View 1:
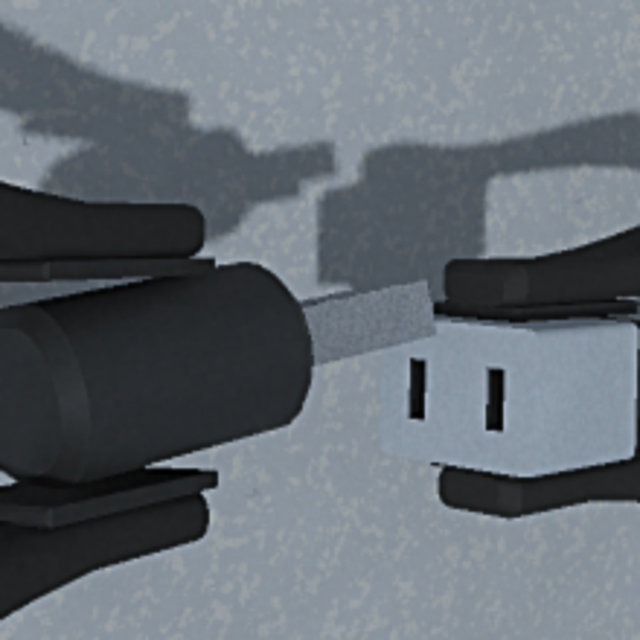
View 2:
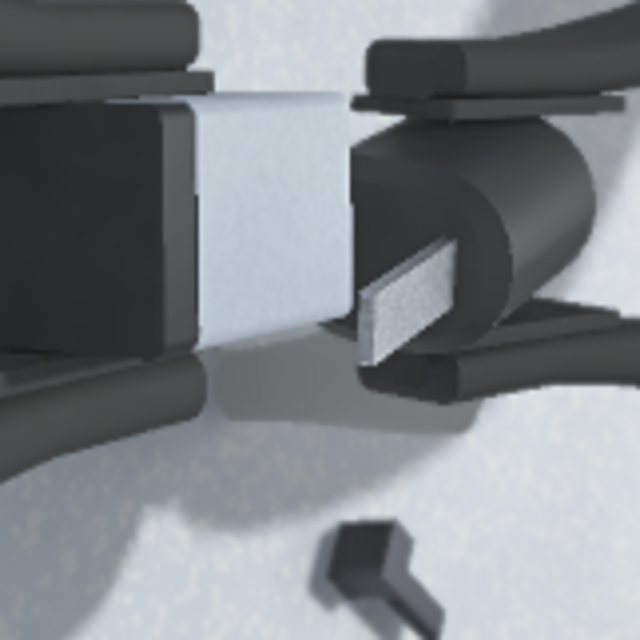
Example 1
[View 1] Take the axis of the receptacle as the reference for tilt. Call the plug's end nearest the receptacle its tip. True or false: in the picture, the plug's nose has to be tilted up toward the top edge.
False
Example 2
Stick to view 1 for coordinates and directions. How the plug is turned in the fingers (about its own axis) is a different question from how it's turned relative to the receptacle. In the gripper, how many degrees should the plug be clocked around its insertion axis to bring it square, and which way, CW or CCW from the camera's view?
5° CW
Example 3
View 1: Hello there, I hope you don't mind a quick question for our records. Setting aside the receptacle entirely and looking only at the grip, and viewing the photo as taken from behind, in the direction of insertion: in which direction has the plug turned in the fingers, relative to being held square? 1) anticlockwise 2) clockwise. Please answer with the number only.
1
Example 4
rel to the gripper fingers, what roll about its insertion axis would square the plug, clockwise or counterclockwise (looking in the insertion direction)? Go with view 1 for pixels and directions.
clockwise
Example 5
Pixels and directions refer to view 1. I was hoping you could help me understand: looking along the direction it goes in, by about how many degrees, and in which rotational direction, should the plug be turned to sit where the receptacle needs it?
8° clockwise
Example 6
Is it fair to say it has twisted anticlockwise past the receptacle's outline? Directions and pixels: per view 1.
Yes
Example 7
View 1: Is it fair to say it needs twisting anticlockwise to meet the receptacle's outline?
No
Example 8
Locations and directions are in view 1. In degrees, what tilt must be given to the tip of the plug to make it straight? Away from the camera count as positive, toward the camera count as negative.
+8°
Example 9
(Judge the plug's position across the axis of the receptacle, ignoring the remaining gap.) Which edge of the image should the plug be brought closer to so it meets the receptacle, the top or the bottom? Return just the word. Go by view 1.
bottom
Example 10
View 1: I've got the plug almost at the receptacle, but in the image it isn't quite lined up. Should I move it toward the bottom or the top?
bottom
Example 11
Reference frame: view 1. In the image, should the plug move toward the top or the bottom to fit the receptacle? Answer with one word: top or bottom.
bottom
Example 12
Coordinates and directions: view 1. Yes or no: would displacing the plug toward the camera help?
No
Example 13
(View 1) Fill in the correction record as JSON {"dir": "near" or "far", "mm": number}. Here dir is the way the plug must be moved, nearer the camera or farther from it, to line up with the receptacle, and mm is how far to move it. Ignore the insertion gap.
{"dir": "far", "mm": 1.8}
